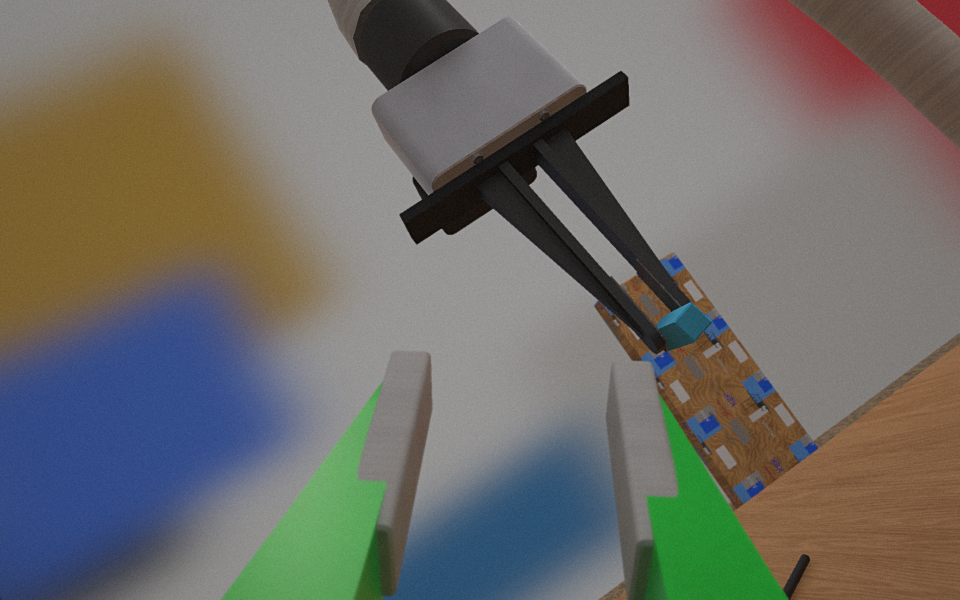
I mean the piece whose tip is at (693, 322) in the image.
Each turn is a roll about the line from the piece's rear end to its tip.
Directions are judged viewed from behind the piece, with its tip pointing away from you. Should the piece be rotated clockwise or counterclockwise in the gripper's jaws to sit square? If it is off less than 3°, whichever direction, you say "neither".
counterclockwise

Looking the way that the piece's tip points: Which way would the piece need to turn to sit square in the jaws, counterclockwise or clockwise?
counterclockwise

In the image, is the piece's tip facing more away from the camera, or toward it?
toward

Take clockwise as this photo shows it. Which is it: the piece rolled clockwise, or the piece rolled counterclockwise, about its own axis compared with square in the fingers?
counterclockwise
